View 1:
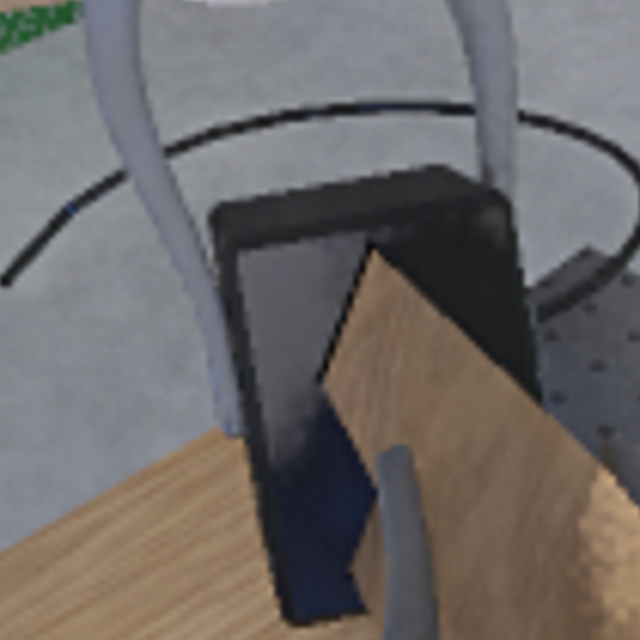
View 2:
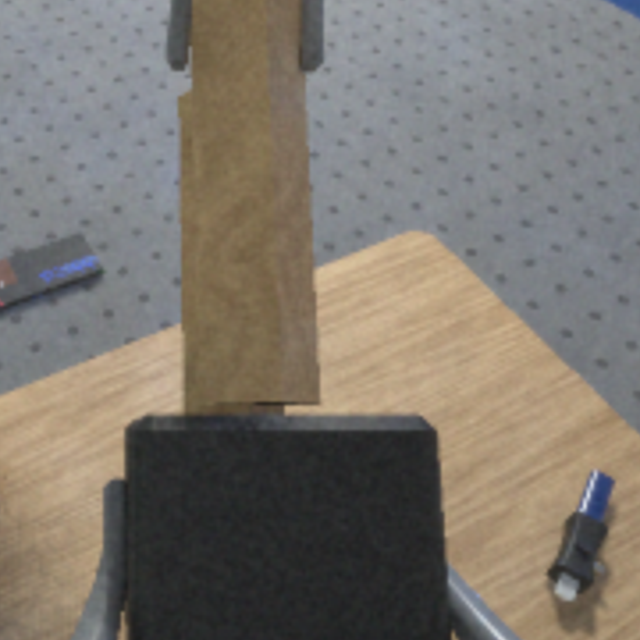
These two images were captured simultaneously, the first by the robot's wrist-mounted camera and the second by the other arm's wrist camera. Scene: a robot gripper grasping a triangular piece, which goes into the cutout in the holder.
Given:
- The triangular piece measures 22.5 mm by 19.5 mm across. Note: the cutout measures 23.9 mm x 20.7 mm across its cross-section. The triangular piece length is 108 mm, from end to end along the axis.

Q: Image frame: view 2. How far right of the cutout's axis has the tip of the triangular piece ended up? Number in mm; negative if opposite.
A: 0
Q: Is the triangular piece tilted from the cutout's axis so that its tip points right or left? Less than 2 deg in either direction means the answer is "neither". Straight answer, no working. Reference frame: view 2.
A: neither
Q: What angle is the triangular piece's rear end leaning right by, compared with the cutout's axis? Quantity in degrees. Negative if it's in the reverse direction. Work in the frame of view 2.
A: 0
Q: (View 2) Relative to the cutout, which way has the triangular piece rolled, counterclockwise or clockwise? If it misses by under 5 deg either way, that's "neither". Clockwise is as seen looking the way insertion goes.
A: neither
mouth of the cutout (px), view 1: [383, 325]
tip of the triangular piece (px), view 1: [386, 330]
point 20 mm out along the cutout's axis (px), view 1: [408, 355]
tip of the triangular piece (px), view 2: [266, 403]
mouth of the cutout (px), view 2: [267, 416]
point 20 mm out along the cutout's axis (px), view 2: [263, 303]
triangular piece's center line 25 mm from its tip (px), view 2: [261, 264]
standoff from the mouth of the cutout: 2 mm
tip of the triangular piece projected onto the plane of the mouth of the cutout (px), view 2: [266, 416]
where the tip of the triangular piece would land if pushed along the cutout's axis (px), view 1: [384, 327]
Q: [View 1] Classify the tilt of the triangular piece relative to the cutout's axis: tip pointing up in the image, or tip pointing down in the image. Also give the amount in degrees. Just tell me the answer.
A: 0 deg
